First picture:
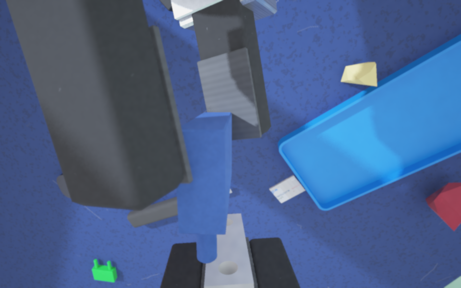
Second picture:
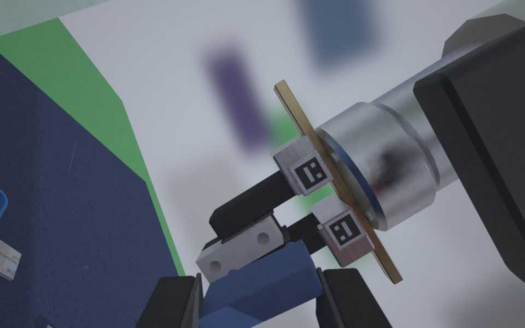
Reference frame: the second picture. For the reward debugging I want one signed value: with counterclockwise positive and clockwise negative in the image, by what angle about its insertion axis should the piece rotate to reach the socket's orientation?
5°
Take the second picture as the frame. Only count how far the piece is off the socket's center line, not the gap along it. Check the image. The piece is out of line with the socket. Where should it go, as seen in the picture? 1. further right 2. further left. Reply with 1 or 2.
2
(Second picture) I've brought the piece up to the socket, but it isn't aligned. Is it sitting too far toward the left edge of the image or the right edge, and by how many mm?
The right edge, 11.8 mm
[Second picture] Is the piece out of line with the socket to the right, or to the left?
right
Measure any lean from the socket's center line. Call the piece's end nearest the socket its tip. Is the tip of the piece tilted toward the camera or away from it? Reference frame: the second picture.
away
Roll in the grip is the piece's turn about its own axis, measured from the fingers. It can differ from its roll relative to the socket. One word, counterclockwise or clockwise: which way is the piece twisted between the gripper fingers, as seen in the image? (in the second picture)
counterclockwise
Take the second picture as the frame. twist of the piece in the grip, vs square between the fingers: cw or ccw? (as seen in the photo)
ccw
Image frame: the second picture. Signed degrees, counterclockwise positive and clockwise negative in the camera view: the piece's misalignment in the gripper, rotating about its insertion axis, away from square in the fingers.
25°
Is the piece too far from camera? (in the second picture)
No
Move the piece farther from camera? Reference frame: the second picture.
Yes
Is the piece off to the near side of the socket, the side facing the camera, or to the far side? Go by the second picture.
near
